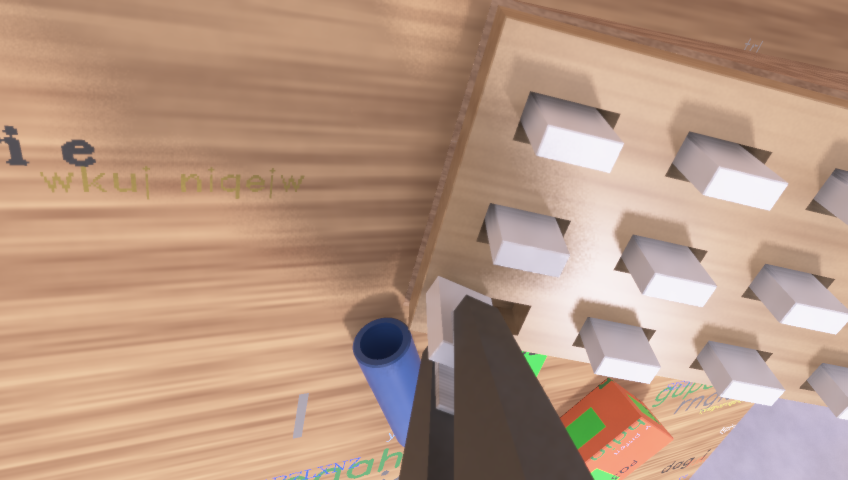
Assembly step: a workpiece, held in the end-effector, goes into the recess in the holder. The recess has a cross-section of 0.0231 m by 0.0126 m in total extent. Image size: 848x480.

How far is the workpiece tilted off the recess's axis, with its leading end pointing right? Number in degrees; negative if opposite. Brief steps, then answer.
Leading end at [458, 295]
10 mm back along its center line: [461, 318]
If it were straight, that would be at [460, 317]
The difference has a component of 0.8 px right
At about 3.58 px/mm, that's 0.8 / 3.58 = 0.2 mm
Its rear end leans asin(0.2 / 10) = 1° that way, so its leading end points left
So: -1

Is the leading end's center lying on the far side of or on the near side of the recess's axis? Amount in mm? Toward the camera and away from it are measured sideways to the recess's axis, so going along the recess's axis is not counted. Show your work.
Leading end at [458, 295], recess at [488, 314]
Gap along the axis ≈ 1.3 mm
Pushed straight in, it lands at [458, 292]
Its miss has a component of 25.2 px to the near side
Scale that way ≈ 2.56 px/mm
Offset = 25.2 / 2.56 = 9.8 mm
So: 9.8 mm to the near side

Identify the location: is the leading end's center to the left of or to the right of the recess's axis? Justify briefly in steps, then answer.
Leading end at [458, 295], recess at [488, 314]
Gap along the axis ≈ 1.3 mm
Pushed straight in, it lands at [458, 292]
Its miss has a component of 27.7 px left
Scale that way ≈ 3.32 px/mm
Offset = 27.7 / 3.32 = 8.3 mm
So: Left

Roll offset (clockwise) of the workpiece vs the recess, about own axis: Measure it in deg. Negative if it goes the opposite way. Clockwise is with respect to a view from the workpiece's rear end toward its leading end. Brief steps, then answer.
Across its leading end, its midline runs from [432, 284] to [484, 305]
Matched to the recess, that would run from [429, 289] to [487, 300]
So it's rolled about 15° clockwise
So: 15

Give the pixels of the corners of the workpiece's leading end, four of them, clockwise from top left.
[438, 275], [490, 297], [477, 314], [425, 292]

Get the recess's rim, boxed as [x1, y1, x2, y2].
[446, 291, 531, 335]

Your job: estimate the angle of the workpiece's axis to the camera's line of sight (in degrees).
40

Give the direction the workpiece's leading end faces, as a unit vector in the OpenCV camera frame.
[-0.02, -0.55, 0.83]

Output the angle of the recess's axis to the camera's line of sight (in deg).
41
